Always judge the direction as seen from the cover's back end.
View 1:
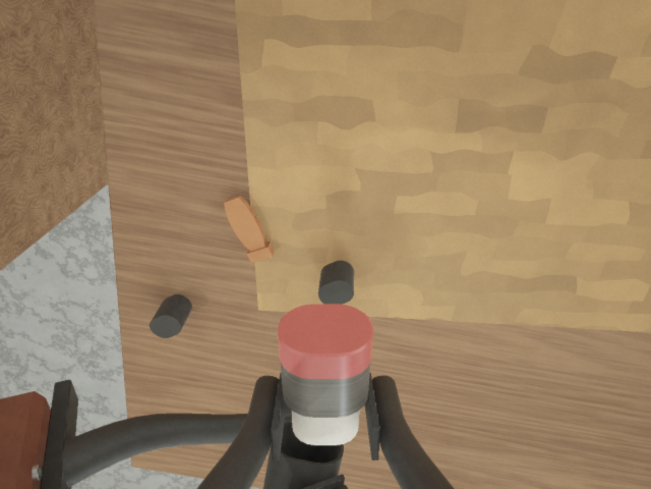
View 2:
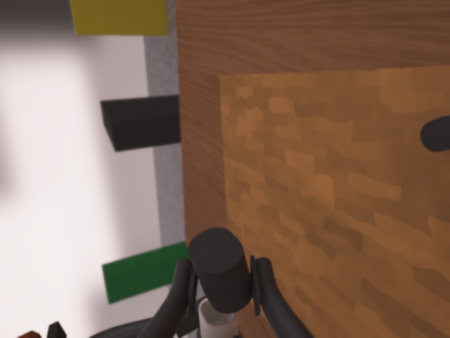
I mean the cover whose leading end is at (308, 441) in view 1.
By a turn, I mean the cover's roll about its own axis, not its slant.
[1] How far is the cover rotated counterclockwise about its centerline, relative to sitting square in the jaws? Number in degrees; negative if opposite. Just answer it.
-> 29
